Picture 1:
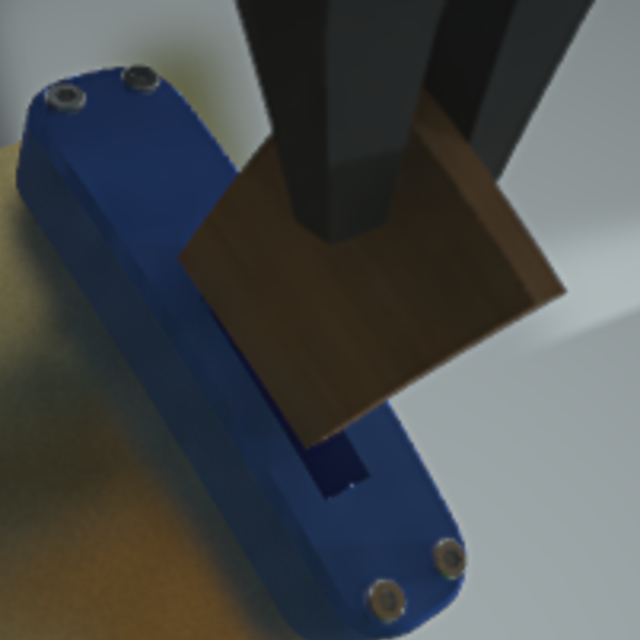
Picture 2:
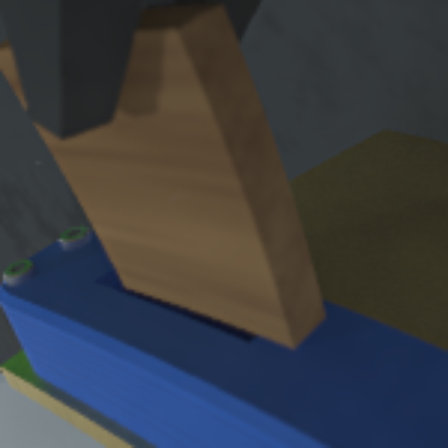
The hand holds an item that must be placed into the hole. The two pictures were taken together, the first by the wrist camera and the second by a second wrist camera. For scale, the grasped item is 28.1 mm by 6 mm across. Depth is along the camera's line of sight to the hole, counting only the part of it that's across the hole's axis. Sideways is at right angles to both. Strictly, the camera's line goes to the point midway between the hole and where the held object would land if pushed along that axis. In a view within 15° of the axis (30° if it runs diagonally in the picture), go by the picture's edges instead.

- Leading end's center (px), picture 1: (258, 342)
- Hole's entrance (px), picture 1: (285, 383)
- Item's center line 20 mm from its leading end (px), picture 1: (352, 254)
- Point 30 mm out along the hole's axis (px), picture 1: (423, 263)
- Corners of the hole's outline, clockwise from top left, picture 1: (197, 294), (247, 276), (370, 476), (325, 501)
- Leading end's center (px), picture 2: (217, 299)
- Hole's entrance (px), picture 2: (183, 293)
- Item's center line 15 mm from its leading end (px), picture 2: (175, 197)
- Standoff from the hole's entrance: 0.5 mm
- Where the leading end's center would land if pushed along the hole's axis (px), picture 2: (218, 303)
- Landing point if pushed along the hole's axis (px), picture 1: (257, 344)
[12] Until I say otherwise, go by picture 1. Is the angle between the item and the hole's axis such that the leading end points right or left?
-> Left
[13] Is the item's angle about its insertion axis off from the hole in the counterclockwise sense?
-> Yes.
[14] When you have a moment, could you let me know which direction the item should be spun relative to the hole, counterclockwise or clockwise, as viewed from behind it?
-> Clockwise
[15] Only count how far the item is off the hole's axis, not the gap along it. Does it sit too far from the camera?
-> Yes.
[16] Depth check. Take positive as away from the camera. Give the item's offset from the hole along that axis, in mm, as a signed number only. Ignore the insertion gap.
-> +1.4
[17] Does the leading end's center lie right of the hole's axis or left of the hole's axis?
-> Left
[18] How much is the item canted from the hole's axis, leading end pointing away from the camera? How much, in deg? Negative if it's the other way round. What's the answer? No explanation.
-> -7
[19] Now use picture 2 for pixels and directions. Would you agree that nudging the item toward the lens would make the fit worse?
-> Yes
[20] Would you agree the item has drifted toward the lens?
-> Yes
